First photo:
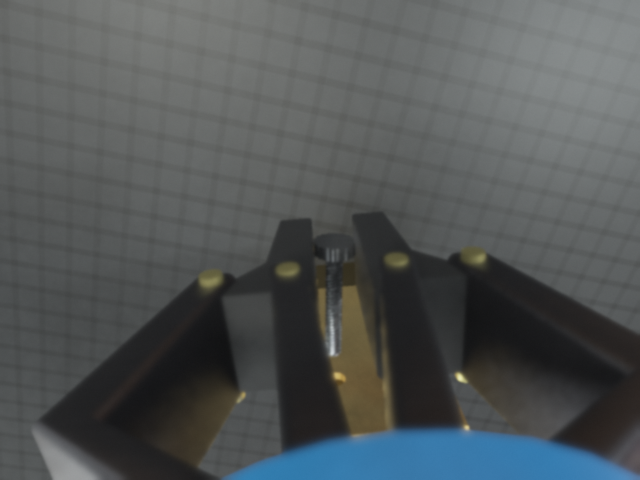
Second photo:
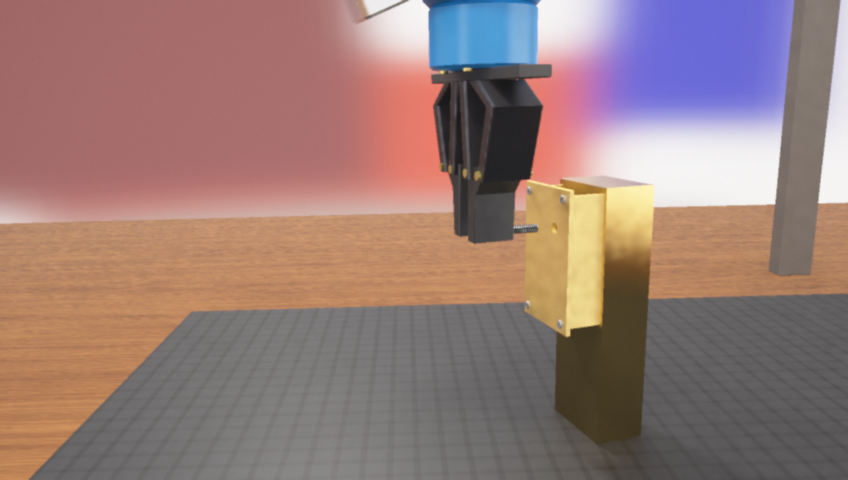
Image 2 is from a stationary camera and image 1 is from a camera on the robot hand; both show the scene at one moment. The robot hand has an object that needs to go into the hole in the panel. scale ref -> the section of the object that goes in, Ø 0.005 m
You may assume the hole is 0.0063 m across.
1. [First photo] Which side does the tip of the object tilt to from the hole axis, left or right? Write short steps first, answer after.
Tip at (333, 351)
30 mm back along its center line: (334, 263)
If it were straight, that would be at (325, 264)
The difference has a component of 8.6 px right
At about 3.57 px/mm, that's 8.6 / 3.57 = 2.4 mm
Its back end leans asin(2.4 / 30) = 5° that way, so its tip points left
=> Left
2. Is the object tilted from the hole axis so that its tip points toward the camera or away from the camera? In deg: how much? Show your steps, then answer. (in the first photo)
If it were straight, the object would be seen about 53° from end-on
It's seen about 53° from end-on
Its back end leans 53 - 53 = 0°
=> 0°
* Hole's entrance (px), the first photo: (335, 379)
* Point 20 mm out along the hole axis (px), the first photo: (331, 326)
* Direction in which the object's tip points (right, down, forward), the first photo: [0.00, 0.92, 0.38]
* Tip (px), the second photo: (536, 228)
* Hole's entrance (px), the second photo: (554, 228)
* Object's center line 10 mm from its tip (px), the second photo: (520, 229)
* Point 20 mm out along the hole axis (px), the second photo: (522, 231)
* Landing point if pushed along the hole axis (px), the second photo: (554, 226)
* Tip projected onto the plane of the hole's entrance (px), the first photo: (335, 381)
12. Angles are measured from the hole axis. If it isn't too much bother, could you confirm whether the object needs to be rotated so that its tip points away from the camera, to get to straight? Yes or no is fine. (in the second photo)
Yes
